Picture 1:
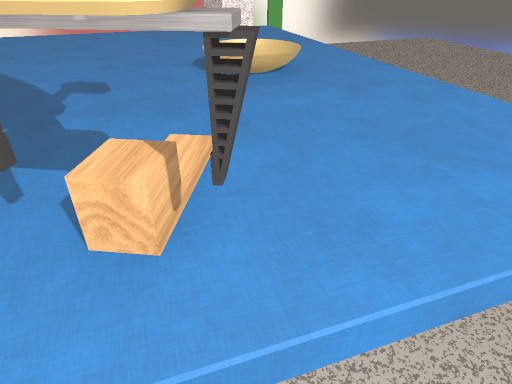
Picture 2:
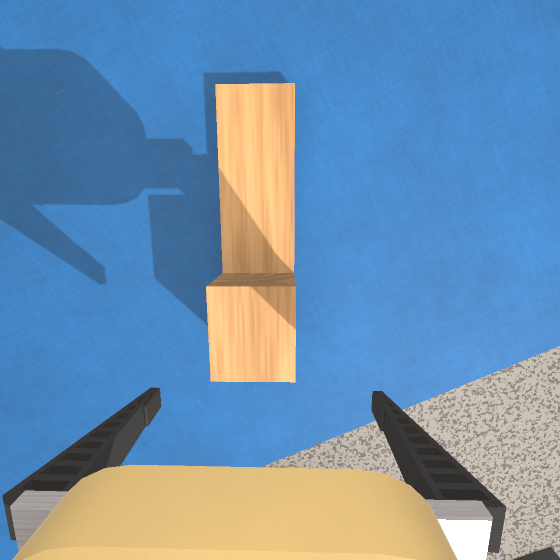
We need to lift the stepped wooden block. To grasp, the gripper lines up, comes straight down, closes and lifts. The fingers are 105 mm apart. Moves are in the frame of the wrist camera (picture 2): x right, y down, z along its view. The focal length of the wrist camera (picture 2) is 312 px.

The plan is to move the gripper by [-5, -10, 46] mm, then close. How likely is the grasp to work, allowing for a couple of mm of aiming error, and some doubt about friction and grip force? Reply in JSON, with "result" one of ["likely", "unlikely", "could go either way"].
{"result": "could go either way"}
